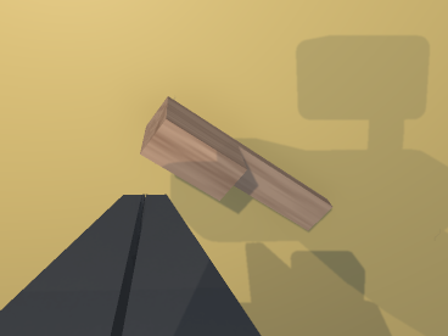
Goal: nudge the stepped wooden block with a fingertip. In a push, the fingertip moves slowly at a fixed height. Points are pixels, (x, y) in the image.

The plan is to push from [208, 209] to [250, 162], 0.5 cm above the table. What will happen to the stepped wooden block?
It slides, and turns counterclockwise by about 25° (seen from above).
